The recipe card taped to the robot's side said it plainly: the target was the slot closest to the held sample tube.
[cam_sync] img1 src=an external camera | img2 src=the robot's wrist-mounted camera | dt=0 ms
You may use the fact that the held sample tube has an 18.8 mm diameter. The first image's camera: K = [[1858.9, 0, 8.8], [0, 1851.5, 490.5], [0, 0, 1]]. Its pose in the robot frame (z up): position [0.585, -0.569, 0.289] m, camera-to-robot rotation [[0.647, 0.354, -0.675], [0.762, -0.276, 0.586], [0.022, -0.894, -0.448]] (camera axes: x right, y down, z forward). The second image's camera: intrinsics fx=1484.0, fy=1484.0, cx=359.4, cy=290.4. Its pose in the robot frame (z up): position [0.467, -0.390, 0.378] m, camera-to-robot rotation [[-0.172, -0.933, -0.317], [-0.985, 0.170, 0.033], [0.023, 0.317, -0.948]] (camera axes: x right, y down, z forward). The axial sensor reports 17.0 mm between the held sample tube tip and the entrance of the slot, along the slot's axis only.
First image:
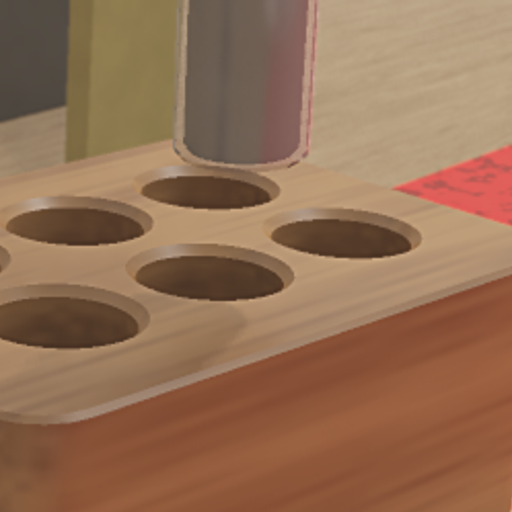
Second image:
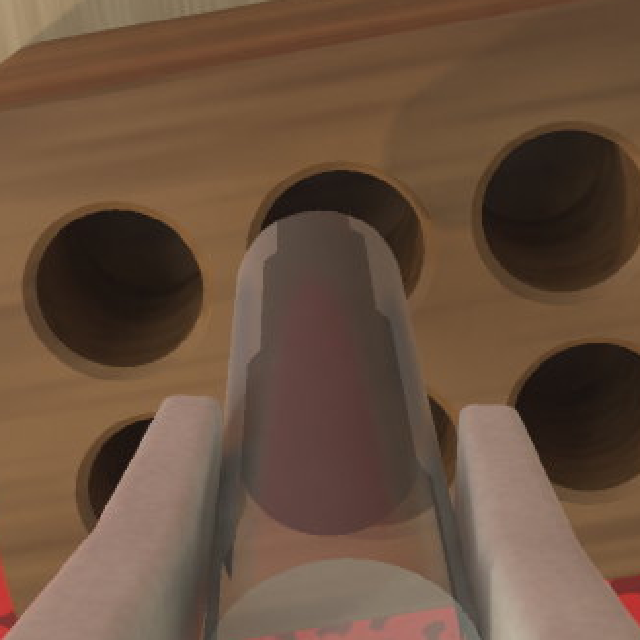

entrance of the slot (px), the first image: (209, 270)
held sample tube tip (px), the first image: (240, 155)
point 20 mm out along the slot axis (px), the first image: (219, 134)
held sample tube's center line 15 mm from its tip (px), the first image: (245, 47)
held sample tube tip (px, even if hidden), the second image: (319, 286)
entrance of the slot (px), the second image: (341, 254)
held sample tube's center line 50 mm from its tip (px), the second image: (331, 487)
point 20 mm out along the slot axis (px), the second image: (343, 306)
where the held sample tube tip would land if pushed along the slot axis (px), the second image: (319, 243)
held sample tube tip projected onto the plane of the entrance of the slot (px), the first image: (231, 270)

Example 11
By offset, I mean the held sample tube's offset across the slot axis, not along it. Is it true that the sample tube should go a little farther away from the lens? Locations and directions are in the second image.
Yes

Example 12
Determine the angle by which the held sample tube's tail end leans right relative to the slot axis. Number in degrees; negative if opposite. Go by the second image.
+1

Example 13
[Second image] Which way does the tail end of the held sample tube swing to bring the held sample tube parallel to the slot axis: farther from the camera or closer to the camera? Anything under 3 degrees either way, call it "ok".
ok

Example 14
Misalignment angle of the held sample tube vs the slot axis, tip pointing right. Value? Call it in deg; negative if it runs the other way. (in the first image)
+2

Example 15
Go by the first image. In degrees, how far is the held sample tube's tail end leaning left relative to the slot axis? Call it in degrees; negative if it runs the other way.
+2
